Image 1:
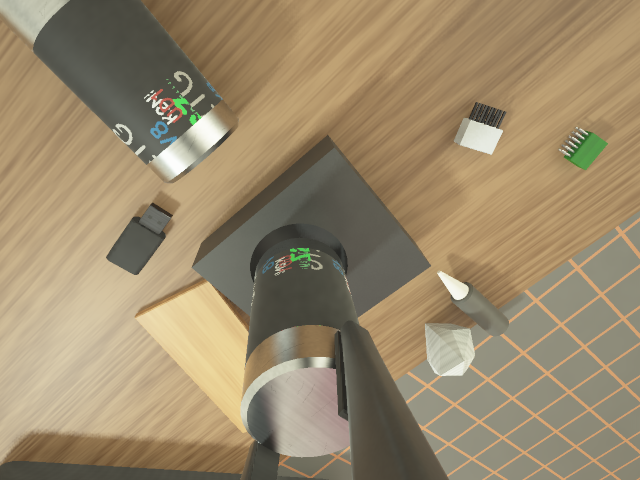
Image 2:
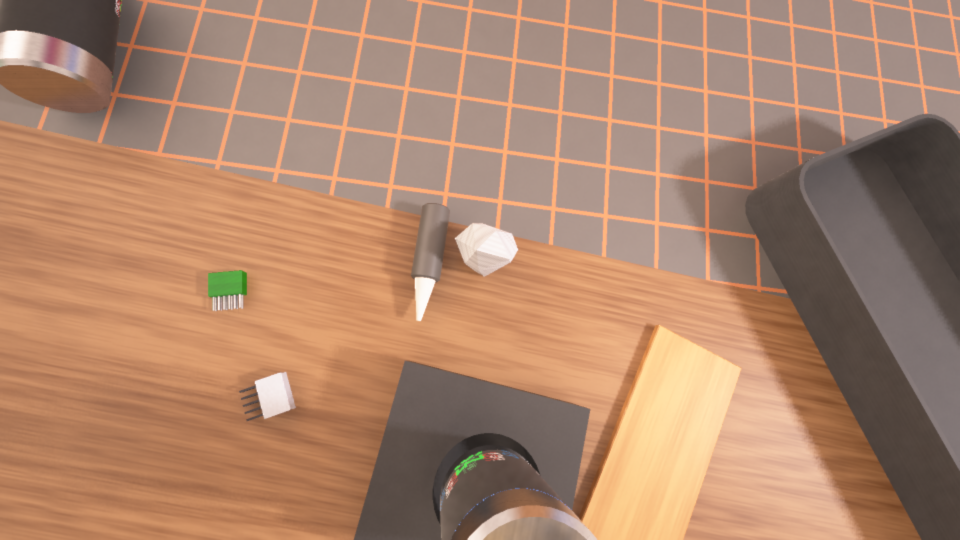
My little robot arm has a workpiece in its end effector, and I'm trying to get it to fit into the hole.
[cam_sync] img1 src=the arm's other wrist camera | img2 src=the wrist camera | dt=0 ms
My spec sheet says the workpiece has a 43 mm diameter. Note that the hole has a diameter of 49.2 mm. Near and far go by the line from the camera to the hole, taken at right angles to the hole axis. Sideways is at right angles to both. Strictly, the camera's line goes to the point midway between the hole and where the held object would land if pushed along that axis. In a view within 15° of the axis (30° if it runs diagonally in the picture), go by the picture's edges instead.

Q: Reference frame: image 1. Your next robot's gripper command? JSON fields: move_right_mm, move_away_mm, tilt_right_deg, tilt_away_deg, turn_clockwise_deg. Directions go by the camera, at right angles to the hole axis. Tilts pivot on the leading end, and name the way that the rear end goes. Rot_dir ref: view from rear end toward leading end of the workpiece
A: {"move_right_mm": 0.1, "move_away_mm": 0.2, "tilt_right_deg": 0, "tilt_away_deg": 0, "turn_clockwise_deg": 0}

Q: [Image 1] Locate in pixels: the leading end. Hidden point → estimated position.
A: (299, 275)

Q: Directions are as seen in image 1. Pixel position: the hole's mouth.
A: (299, 268)

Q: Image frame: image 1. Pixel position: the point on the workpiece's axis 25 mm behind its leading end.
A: (302, 306)

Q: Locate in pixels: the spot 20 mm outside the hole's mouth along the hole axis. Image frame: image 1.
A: (301, 290)

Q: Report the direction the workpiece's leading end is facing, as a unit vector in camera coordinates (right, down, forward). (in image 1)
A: [-0.09, -0.45, 0.89]

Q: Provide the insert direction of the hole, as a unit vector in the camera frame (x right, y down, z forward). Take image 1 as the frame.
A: [-0.09, -0.45, 0.89]

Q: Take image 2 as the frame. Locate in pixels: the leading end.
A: (490, 497)

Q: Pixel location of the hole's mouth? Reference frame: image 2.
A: (488, 491)

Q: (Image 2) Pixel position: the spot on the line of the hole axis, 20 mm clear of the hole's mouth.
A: (494, 507)

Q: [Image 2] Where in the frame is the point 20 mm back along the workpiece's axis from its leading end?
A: (497, 514)

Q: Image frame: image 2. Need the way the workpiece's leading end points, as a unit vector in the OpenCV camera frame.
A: [-0.10, 0.21, 0.97]

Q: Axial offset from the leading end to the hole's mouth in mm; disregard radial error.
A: 7.4 mm

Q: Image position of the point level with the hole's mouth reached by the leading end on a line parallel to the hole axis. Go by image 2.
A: (488, 492)

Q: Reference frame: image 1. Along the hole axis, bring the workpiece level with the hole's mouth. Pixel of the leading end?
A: (299, 267)
